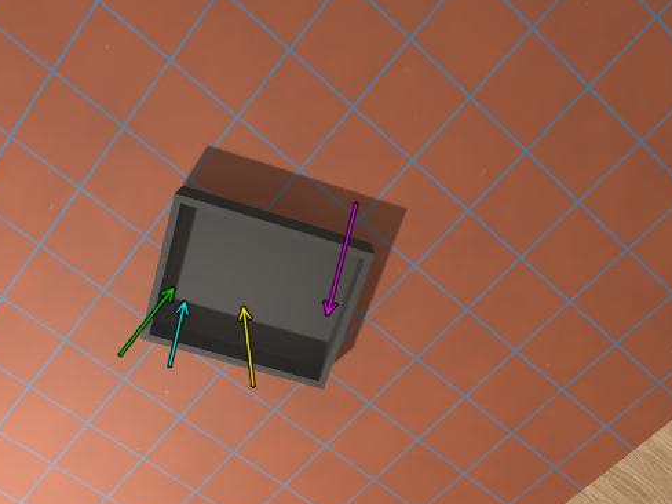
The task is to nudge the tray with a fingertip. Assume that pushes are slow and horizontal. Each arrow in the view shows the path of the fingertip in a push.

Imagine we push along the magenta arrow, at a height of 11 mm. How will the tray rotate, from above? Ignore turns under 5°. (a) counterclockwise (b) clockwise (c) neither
b
